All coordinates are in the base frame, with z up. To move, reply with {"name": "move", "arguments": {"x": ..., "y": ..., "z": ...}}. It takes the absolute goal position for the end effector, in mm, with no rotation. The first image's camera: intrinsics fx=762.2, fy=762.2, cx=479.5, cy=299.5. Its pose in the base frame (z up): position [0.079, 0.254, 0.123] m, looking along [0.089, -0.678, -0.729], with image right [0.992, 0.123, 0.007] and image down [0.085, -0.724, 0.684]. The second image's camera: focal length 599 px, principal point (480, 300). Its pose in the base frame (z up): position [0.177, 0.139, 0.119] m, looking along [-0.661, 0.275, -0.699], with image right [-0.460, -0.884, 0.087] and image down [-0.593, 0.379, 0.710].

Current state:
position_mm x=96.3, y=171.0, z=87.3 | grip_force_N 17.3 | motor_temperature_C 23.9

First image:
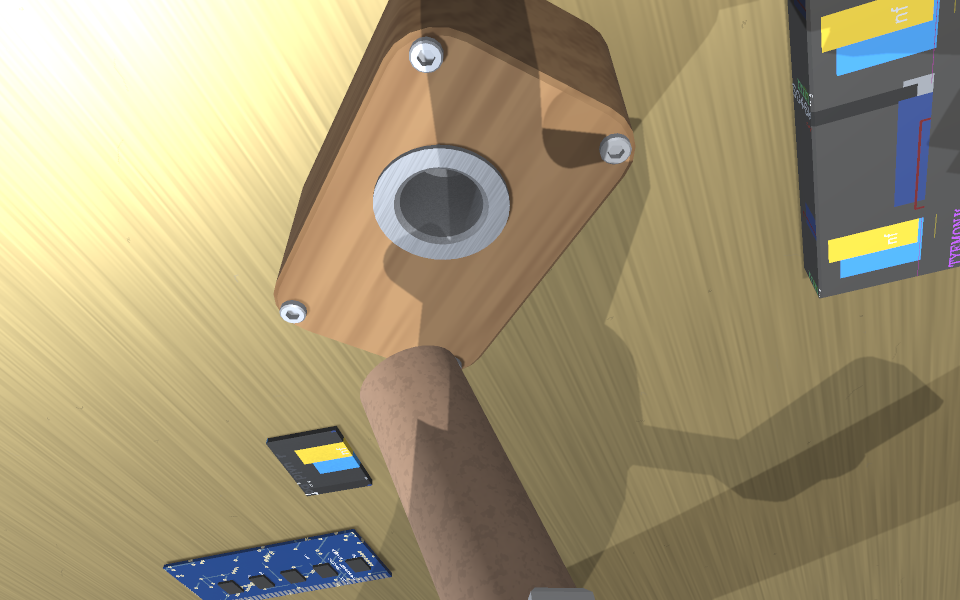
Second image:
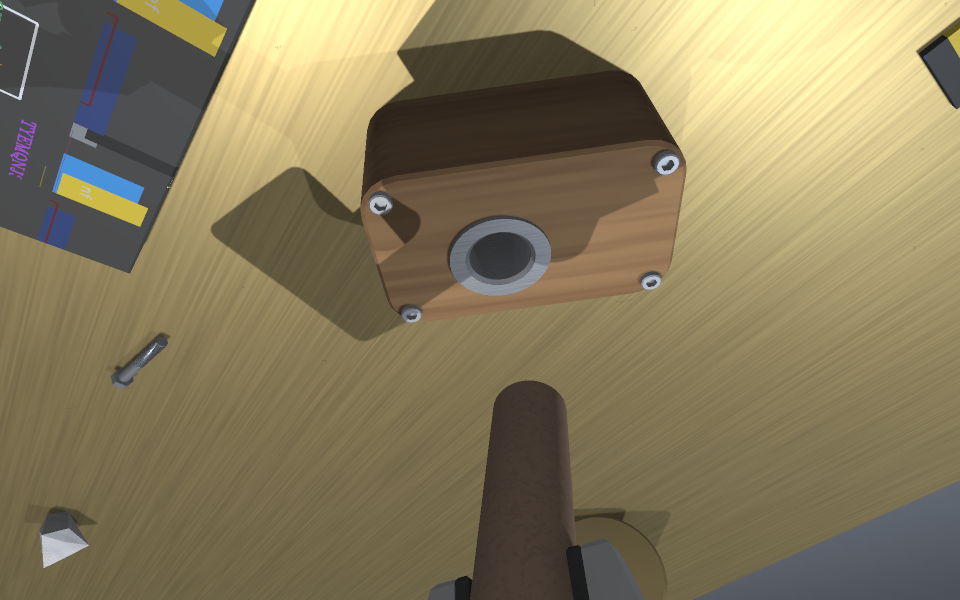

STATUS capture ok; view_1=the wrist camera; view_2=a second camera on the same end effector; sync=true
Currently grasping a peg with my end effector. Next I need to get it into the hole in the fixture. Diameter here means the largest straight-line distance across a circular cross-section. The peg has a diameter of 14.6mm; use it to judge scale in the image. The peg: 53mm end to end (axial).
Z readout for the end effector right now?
87.3
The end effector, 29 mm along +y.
{"name": "move", "arguments": {"x": 96.3, "y": 200.0, "z": 87.3}}
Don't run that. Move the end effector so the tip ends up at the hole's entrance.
{"name": "move", "arguments": {"x": 99.5, "y": 170.6, "z": 45.0}}
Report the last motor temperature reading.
23.9 C
